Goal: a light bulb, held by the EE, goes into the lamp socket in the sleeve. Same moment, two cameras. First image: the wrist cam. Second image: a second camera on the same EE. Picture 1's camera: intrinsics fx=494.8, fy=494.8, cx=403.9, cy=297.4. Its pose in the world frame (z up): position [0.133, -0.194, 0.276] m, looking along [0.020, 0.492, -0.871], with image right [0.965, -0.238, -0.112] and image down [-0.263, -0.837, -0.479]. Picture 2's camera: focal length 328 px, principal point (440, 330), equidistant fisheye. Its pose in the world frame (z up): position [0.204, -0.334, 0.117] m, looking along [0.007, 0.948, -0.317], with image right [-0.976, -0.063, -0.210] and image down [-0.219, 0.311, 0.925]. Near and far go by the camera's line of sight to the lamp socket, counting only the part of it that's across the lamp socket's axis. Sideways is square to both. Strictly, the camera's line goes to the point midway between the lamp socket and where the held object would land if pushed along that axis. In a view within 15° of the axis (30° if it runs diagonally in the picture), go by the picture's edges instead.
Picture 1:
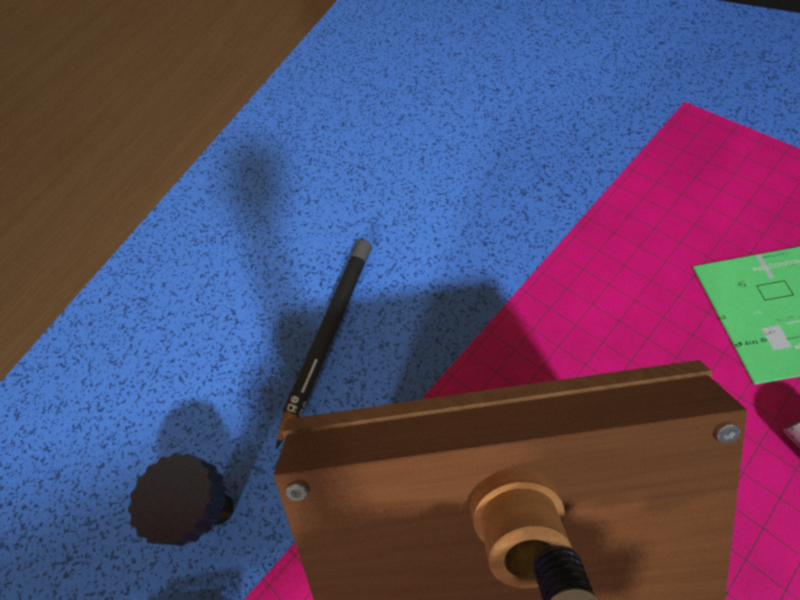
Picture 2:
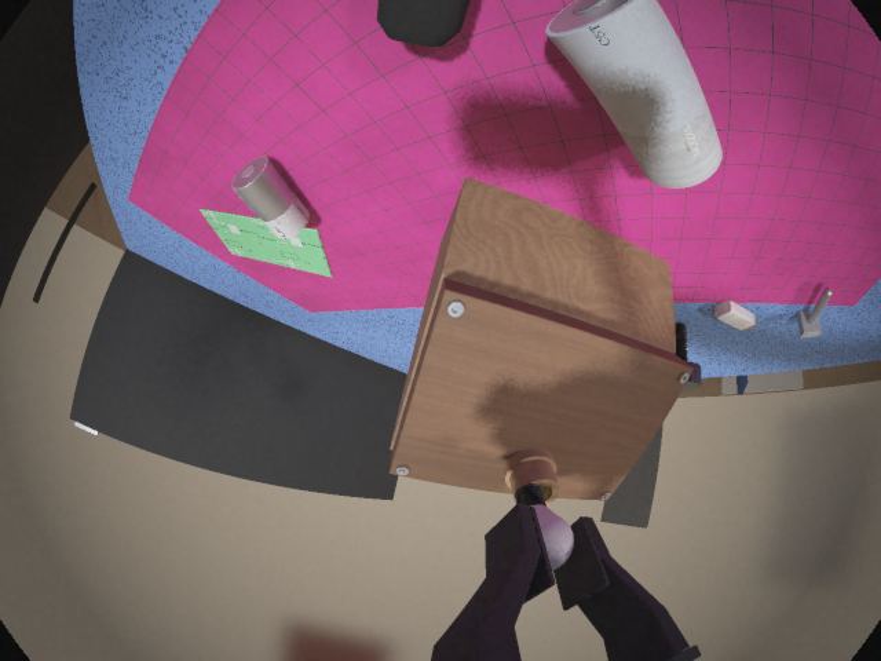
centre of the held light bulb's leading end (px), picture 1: (556, 562)
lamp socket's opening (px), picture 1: (530, 559)
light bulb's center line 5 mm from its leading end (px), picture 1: (562, 580)
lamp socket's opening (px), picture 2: (537, 495)
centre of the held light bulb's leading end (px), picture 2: (527, 492)
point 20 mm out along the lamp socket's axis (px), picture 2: (549, 532)
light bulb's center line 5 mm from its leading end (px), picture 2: (530, 500)
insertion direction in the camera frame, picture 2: [-0.01, -0.37, 0.93]
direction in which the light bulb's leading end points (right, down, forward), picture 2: [-0.01, -0.37, 0.93]
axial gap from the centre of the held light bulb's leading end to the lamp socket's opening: 0 mm
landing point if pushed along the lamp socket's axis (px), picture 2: (527, 492)
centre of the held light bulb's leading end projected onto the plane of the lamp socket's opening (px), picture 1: (556, 561)

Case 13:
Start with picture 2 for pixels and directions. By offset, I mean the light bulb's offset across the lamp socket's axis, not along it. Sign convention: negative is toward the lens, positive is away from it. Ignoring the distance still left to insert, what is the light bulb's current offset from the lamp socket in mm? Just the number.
-5

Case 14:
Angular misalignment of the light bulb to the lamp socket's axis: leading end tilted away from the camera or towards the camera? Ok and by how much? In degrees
0°

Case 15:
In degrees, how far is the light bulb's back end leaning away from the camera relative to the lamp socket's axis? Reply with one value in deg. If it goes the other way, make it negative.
0
